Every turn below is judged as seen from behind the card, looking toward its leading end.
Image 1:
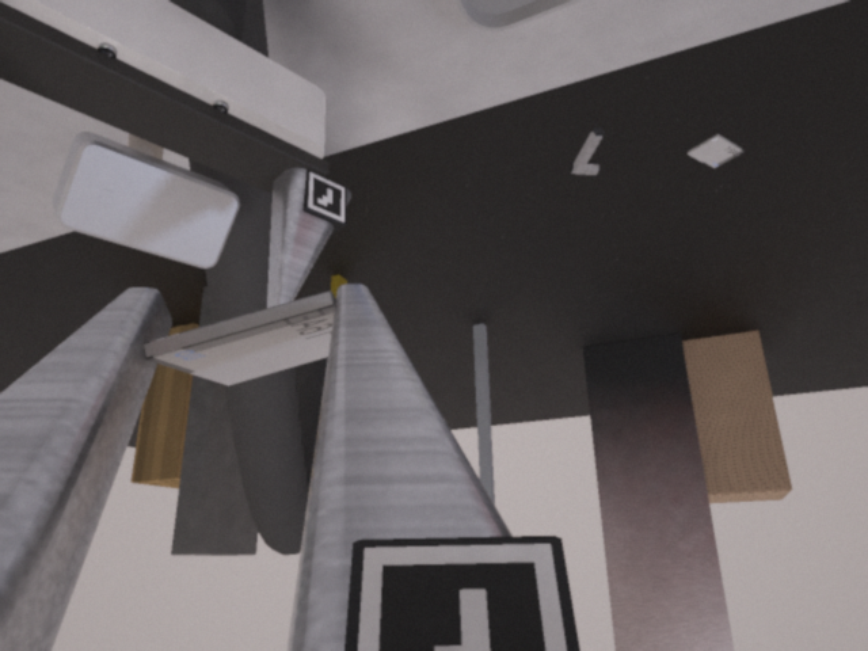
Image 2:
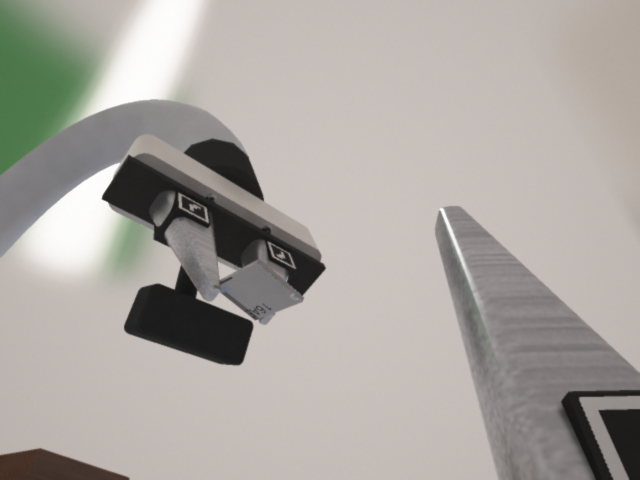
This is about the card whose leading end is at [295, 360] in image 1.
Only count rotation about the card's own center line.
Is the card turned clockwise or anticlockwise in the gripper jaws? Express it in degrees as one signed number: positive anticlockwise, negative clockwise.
15
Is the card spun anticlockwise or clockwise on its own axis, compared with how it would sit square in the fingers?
anticlockwise
